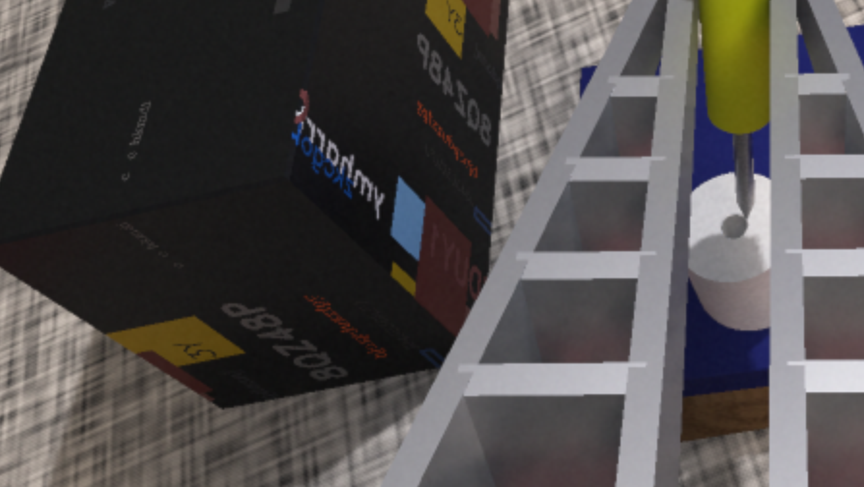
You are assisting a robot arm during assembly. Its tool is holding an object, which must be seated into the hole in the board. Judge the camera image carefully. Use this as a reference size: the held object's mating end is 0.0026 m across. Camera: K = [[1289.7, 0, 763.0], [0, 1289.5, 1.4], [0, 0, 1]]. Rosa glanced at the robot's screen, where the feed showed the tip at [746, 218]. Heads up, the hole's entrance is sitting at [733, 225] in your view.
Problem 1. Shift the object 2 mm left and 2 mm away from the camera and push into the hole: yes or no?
No. Swing the object's tail end 10° left and 4° towards the camera, pivoting on its tip. Then make that move, and slide it straight in.
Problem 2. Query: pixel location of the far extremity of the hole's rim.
[730, 215]
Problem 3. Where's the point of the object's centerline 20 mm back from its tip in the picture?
[741, 123]
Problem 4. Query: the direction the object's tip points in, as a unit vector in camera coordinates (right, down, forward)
[0.02, 0.73, 0.68]
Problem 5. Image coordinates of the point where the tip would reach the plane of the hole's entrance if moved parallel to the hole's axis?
[751, 231]
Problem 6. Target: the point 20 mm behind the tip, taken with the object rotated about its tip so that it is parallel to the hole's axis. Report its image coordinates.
[718, 141]
